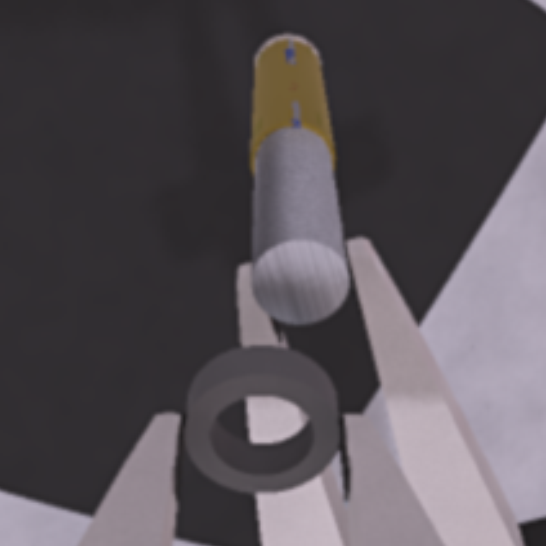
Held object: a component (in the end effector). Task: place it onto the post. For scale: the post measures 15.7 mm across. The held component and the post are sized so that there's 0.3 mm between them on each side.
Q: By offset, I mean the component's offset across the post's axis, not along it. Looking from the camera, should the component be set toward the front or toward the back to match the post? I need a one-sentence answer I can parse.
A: It should be set toward the front.
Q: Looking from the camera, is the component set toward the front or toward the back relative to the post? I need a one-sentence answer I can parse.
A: It is set toward the back.
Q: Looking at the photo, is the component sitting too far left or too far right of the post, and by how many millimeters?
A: Too far left, 6.5 mm
